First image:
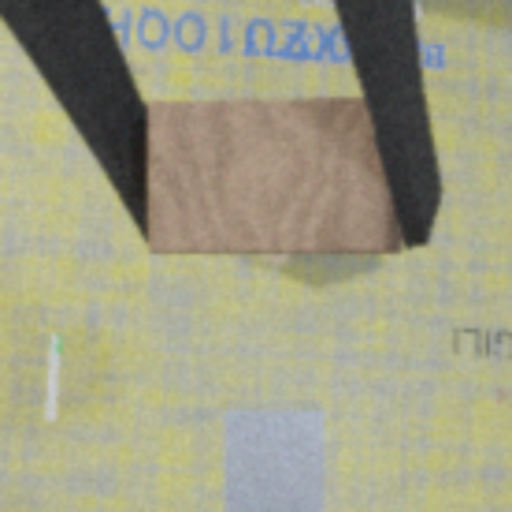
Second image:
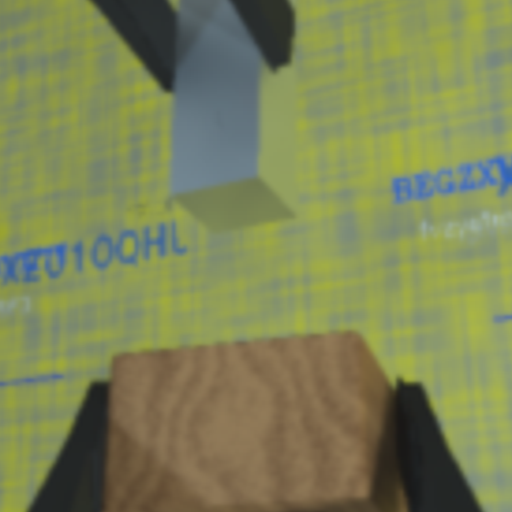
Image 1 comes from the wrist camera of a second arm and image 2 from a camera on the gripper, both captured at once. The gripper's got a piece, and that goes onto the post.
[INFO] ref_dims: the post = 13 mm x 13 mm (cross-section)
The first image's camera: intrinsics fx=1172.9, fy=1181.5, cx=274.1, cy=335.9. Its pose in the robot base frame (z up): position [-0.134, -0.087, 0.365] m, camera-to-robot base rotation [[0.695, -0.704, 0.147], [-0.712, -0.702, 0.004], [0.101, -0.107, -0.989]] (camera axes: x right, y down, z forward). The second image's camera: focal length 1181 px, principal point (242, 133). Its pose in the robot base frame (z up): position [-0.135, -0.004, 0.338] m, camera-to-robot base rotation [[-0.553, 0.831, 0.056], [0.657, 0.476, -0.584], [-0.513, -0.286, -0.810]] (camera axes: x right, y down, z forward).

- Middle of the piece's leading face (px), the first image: (284, 253)
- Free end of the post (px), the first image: (274, 405)
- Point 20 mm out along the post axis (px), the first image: (274, 256)
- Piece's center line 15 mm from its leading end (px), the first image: (284, 148)
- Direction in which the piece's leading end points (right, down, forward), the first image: [0.00, 1.00, 0.06]
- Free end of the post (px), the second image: (234, 206)
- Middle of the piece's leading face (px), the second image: (266, 382)
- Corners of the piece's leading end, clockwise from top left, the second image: (107, 353), (359, 328), (407, 408), (191, 426)
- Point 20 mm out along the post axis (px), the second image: (232, 347)
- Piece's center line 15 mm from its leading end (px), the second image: (266, 494)
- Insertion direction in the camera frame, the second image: [0.01, -0.86, 0.51]
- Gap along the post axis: 20 mm
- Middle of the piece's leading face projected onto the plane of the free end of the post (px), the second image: (266, 246)
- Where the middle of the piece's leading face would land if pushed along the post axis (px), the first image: (284, 394)

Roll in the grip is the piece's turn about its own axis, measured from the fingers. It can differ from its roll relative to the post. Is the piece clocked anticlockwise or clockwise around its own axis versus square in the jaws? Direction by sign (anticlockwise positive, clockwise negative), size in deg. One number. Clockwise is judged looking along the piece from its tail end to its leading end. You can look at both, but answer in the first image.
16.5

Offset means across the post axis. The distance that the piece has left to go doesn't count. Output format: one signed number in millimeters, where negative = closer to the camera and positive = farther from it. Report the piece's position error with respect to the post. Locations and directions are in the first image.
13

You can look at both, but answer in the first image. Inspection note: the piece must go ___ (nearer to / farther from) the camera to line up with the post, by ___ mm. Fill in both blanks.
Nearer to, 13 mm

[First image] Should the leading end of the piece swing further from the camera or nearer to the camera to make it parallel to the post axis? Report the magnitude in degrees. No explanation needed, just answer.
0.0°

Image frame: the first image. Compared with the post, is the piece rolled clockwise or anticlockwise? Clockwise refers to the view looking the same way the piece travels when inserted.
Clockwise

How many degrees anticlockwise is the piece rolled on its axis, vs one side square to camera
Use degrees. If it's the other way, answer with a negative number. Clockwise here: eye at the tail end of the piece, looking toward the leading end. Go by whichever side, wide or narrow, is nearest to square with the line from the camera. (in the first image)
-7.9

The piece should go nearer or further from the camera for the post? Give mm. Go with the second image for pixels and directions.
Nearer, 13 mm.

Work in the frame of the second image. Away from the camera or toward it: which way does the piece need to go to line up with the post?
toward
